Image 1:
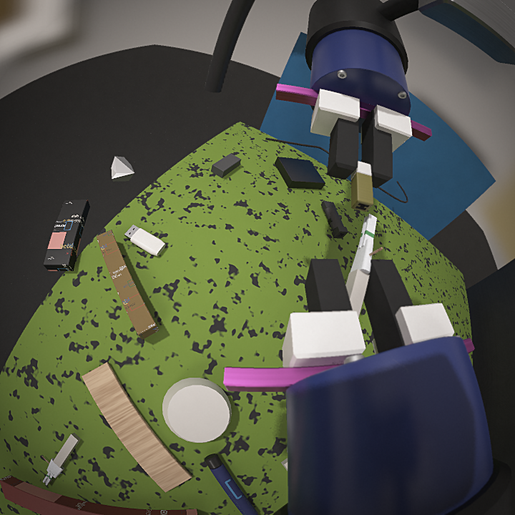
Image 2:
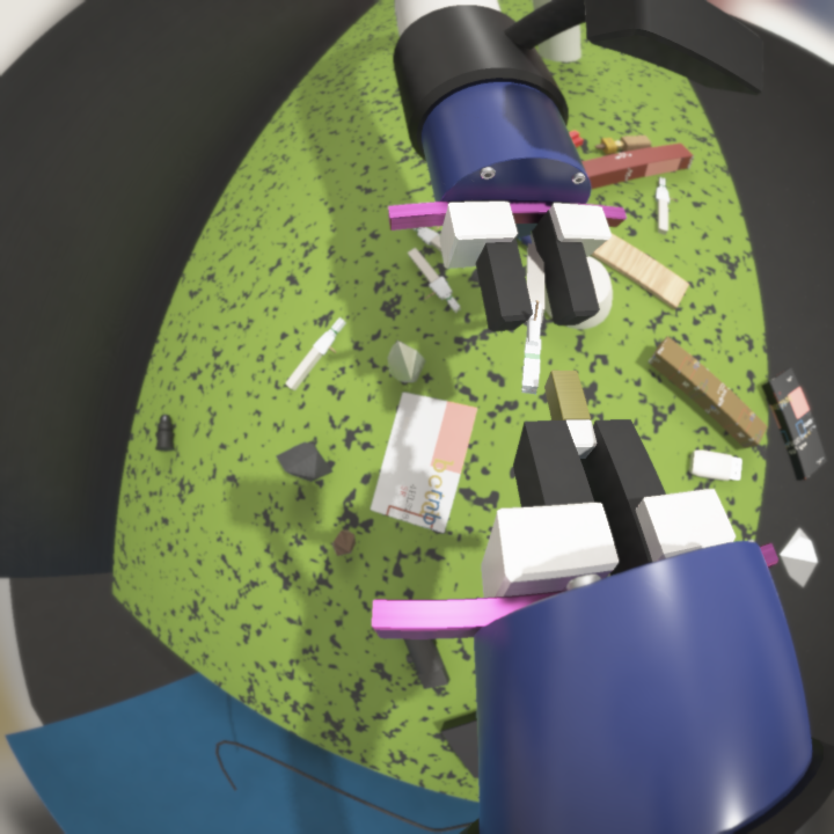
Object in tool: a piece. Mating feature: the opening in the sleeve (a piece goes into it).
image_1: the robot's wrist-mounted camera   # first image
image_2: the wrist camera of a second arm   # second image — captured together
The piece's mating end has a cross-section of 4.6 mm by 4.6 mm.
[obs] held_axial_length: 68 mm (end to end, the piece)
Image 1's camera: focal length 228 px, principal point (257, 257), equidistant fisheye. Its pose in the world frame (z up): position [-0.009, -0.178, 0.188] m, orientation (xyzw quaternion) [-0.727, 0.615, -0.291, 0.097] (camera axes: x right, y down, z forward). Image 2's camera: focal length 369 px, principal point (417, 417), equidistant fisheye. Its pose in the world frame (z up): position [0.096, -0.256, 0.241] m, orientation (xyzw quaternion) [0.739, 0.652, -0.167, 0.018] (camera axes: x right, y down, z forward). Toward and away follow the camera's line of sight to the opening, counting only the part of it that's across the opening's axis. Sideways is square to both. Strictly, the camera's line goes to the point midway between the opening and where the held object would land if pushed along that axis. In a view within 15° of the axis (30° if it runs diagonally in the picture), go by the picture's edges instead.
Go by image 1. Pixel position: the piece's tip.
(370, 217)
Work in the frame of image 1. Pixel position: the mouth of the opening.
(362, 206)
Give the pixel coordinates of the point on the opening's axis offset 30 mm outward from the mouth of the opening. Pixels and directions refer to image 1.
(360, 270)
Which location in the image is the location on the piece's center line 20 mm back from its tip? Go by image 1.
(364, 252)
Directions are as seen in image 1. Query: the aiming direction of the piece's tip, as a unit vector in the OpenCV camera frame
[0.38, -0.87, 0.32]
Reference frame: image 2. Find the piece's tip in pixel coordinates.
(529, 389)
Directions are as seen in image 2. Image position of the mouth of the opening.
(560, 378)
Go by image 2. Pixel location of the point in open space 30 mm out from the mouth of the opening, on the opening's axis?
(539, 308)
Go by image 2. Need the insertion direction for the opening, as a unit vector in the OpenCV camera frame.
[0.00, 0.85, -0.52]
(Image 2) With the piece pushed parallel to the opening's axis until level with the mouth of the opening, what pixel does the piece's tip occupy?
(530, 391)
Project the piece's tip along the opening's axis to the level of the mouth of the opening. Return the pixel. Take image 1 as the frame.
(370, 216)
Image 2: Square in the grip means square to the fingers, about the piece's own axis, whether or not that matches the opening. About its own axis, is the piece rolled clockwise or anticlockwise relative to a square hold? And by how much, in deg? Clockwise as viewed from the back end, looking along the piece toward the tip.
Unclear from this view: somewhere between 30° clockwise and 1° anticlockwise. A closer look or another angle would help.
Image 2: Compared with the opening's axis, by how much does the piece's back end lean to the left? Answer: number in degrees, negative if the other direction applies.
-14
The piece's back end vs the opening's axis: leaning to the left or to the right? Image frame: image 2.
Right
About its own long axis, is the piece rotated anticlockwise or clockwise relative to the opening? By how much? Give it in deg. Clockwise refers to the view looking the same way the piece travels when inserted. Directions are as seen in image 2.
Unclear from this view: probably between 15° clockwise and 15° anticlockwise. I'd look again from closer, or from another side.
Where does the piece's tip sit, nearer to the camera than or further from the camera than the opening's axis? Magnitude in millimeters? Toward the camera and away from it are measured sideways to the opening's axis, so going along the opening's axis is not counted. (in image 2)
3 mm further
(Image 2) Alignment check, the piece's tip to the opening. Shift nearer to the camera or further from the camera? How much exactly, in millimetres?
3 mm nearer
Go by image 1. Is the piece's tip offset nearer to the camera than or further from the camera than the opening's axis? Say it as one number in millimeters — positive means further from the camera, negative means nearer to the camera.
+9
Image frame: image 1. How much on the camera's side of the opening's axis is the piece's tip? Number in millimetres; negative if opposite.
-9
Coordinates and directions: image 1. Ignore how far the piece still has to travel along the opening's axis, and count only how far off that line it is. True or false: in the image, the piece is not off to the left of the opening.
True
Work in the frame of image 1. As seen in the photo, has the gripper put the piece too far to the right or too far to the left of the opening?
It has put it too far to the right.
